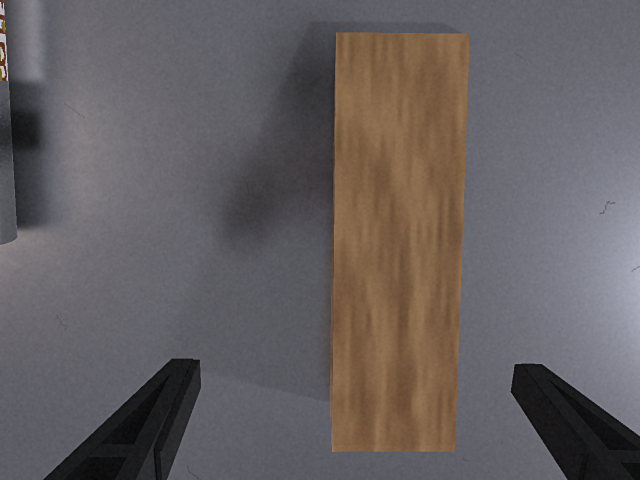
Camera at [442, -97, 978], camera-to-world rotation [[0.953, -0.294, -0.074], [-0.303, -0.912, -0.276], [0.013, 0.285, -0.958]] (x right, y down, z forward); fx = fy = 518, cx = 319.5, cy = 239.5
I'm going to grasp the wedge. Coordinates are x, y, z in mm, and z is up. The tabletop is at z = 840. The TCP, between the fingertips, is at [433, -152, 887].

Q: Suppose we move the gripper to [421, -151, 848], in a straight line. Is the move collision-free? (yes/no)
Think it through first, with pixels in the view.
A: Path of the gripper's tip: [357, 375] to [299, 307]
Height above the table: 47 mm to 8 mm
After 34 mm, a finger hits the wedge at [442, 331].
Answer: no

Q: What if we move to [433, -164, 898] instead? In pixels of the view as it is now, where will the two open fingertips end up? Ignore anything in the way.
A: [211, 454] and [545, 458]

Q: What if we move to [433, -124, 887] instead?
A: [143, 242] and [481, 248]

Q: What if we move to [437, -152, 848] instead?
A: [245, 291] and [473, 295]
